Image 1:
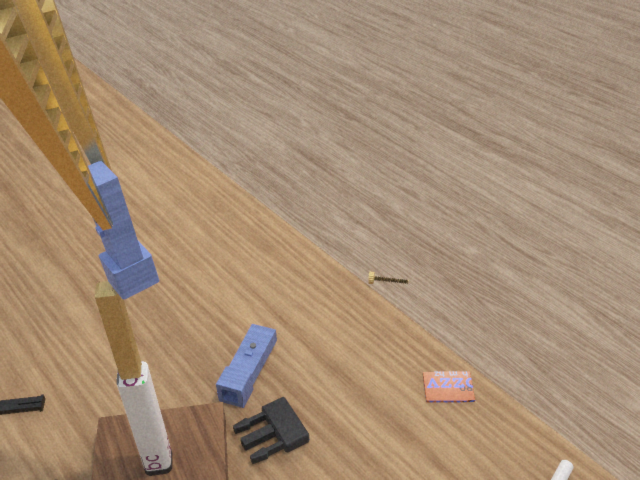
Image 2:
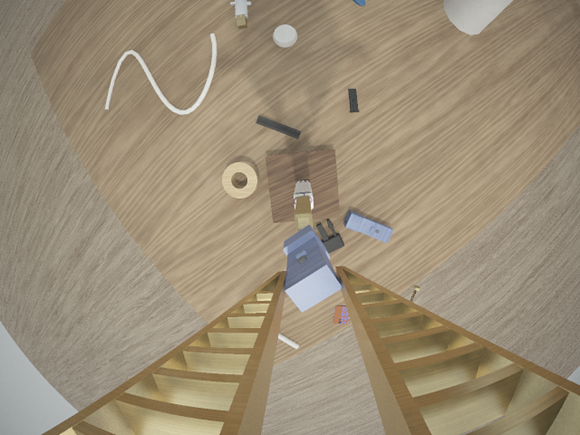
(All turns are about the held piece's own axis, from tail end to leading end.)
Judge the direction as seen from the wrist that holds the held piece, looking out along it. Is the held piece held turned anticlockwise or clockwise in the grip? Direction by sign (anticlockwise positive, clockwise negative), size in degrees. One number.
+29
